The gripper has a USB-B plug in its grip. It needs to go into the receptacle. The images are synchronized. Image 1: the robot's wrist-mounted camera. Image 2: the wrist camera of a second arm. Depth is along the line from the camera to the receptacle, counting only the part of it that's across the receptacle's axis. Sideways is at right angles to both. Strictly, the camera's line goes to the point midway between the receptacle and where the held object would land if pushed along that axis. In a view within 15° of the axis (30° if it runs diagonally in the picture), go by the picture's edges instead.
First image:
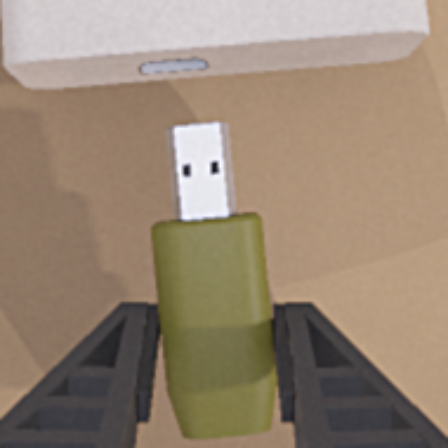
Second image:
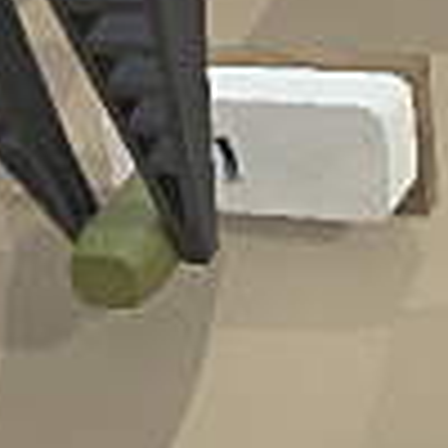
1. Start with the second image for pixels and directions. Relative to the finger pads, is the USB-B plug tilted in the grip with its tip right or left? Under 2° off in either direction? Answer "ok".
left

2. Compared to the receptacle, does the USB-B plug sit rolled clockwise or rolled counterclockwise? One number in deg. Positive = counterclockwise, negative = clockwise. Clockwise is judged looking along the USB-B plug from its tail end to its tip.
0

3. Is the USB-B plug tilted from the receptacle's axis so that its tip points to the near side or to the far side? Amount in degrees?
near side, 3°

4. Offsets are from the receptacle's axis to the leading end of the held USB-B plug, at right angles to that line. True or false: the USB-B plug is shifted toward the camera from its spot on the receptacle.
True

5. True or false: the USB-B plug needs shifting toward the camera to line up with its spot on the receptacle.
False

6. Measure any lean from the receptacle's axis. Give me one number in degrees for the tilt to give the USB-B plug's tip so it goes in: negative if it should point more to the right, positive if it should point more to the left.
-4°

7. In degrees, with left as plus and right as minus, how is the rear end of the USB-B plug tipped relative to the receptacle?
-4°
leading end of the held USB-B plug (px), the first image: (196, 125)
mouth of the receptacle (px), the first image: (173, 65)
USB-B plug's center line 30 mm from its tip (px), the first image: (219, 355)
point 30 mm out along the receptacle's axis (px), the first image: (190, 290)
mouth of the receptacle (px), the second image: (212, 158)
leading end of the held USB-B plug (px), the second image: (202, 157)
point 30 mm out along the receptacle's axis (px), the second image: (139, 233)
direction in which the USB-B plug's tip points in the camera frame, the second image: [0.33, -0.55, 0.77]
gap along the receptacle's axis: 8.8 mm
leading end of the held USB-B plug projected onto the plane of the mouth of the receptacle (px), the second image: (222, 136)
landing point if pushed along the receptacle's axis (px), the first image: (191, 58)
